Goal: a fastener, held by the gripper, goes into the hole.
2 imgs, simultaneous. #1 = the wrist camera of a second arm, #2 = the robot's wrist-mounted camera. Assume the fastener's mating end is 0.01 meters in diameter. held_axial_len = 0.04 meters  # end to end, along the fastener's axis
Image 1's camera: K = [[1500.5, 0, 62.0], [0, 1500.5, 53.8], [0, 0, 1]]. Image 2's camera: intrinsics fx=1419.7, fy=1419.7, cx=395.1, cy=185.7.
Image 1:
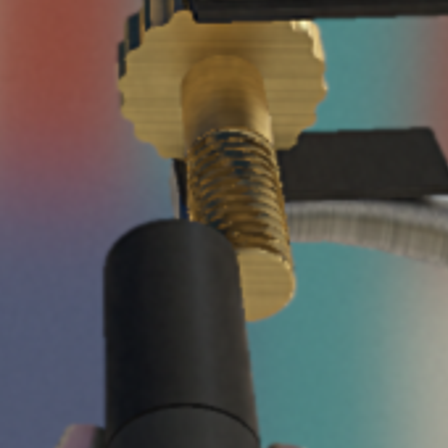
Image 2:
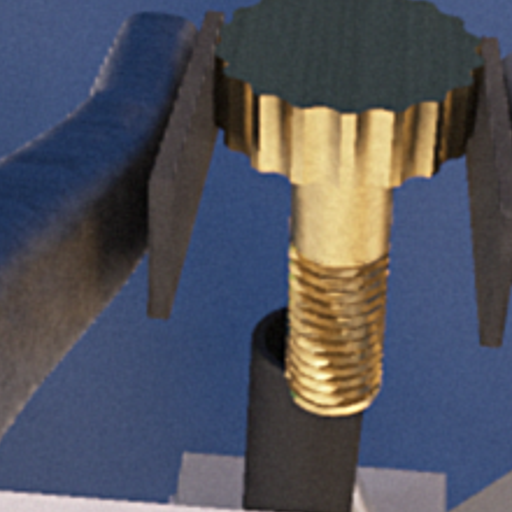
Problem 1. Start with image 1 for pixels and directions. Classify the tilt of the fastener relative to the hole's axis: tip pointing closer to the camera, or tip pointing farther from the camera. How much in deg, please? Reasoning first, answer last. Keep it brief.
Tip at [245, 288]
30 mm back along its center line: [223, 102]
If it were straight, that would be at [223, 110]
The difference has a component of 8.1 px closer to the camera
At about 7.18 px/mm, that's 8.1 / 7.18 = 1.1 mm
Its tail end leans asin(1.1 / 30) = 2° that way, so its tip points farther from the camera
Answer: 2° farther
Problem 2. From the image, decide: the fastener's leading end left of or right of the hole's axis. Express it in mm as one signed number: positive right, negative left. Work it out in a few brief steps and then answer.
Tip at [245, 288], hole at [170, 268]
Gap along the axis ≈ 0.3 mm
Pushed straight in, it lands at [246, 291]
Its miss has a component of 72.9 px right
Scale that way ≈ 10.4 px/mm
Offset = 72.9 / 10.4 = 7.0 mm
Answer: 7.0
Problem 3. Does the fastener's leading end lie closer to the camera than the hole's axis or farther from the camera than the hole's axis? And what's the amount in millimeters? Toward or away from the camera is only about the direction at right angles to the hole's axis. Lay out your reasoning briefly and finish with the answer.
Image 1: tip at [245, 288], hole at [170, 268]
Image 2: tip at [333, 384], hole at [311, 338]
Let g be the gap along the axis, d the offset away from image 1's camera, and s the offset to the right in image 1
s ≈ 7.0 mm
In image 1 it looks -2.4 mm out along the axis: 0.66 g - 0.75 d + 0.03 s = -2.4
In image 2 it looks 2.7 mm across the axis (right is positive): 0.99 d - 0.14 s = 2.7
Solving: g = 0.3 mm, d = 3.7 mm
Answer: 3.7 mm farther
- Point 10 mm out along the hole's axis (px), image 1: [166, 202]
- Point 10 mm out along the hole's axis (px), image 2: [317, 265]
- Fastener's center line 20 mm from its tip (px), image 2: [340, 227]
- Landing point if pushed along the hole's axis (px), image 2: [333, 387]
